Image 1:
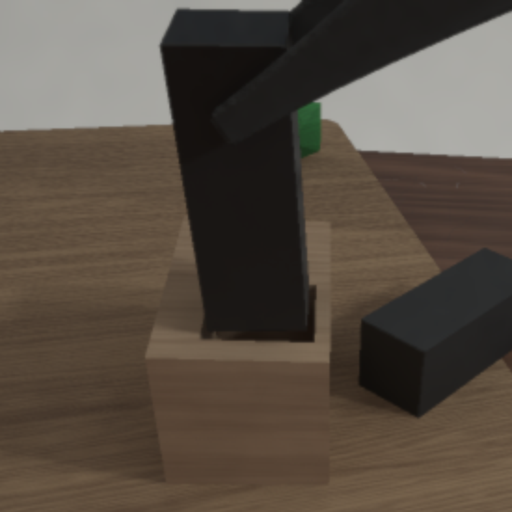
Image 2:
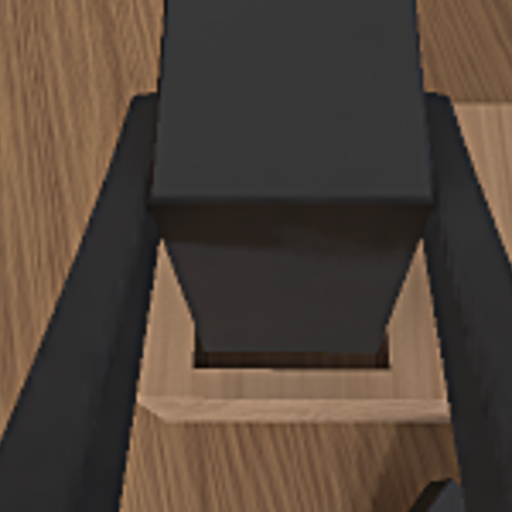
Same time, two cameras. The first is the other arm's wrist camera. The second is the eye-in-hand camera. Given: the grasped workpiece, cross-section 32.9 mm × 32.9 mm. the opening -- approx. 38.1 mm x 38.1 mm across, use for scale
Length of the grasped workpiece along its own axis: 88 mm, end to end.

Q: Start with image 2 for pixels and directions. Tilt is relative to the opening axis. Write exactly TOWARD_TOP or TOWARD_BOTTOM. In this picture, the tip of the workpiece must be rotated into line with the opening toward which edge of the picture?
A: TOWARD_TOP
